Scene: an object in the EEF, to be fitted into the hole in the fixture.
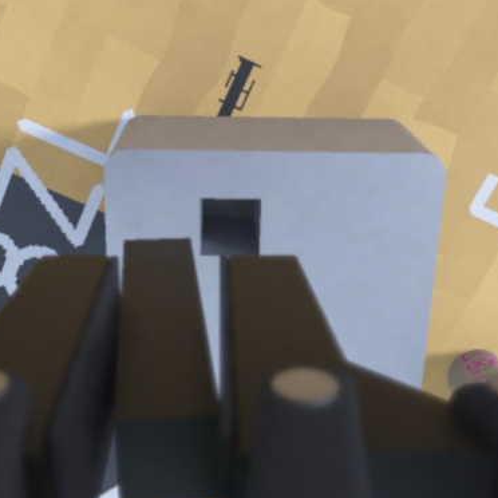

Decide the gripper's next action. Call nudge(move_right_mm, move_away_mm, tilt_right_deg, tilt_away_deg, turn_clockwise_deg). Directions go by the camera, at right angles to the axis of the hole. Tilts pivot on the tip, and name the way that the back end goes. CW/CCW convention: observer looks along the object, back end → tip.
nudge(10.1, -1.1, -5, 0, 1)

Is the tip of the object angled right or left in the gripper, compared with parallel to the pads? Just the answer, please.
Left
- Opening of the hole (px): (230, 227)
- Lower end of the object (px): (158, 269)
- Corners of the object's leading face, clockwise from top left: (123, 239), (190, 237), (191, 299), (126, 301)
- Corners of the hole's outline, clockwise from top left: (200, 198), (261, 199), (259, 256), (200, 255)
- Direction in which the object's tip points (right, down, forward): [-0.09, -0.38, 0.92]
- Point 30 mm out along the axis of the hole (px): (233, 301)
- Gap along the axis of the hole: 18.0 mm
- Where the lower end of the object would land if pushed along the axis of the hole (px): (165, 229)
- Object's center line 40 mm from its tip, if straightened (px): (129, 420)
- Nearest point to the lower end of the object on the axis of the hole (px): (232, 267)
